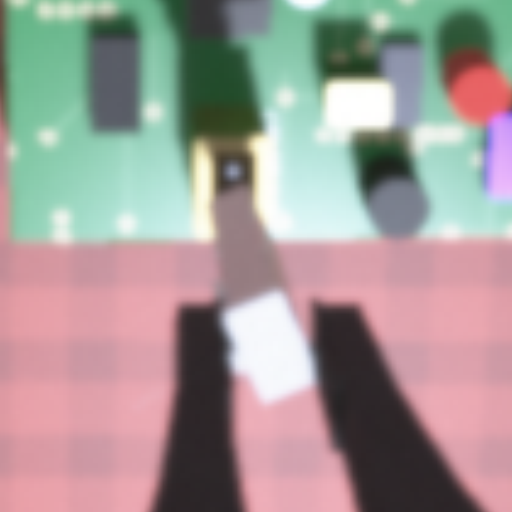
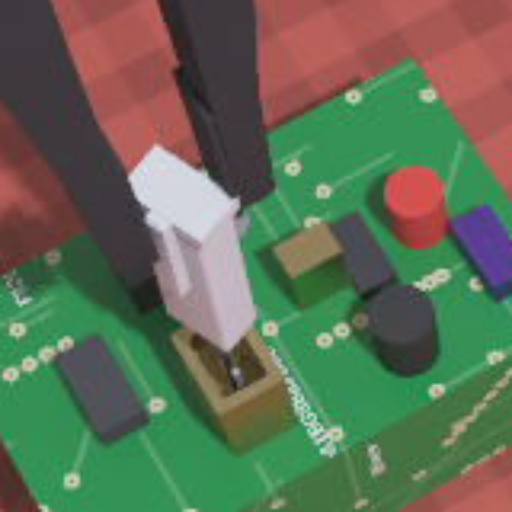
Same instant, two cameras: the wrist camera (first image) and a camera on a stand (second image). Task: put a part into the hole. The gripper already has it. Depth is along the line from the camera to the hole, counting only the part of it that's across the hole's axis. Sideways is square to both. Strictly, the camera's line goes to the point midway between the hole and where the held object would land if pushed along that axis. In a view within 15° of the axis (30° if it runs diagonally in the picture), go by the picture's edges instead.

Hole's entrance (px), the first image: (233, 187)
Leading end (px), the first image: (241, 224)
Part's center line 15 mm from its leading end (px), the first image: (257, 287)
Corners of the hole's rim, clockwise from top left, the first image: (209, 151), (259, 150), (258, 223), (208, 224)
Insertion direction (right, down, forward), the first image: [-0.02, -0.27, 0.96]
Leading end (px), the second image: (212, 315)
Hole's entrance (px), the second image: (227, 356)
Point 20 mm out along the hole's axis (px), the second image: (195, 271)
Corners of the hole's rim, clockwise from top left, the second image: (186, 338), (231, 313), (268, 374), (223, 399)
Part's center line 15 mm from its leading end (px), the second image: (194, 250)
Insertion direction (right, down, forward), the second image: [0.02, 0.42, 0.91]
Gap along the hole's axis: 0.0104 m
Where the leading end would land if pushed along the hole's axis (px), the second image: (228, 357)
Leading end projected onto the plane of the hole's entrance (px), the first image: (233, 188)
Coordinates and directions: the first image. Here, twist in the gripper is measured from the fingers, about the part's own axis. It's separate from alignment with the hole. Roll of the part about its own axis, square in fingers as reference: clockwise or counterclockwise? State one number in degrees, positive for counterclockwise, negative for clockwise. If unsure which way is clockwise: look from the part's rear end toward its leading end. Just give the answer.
24
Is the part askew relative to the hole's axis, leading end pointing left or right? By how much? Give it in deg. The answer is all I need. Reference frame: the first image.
1° left
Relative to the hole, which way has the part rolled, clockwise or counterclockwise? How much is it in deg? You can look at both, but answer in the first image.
24° counterclockwise
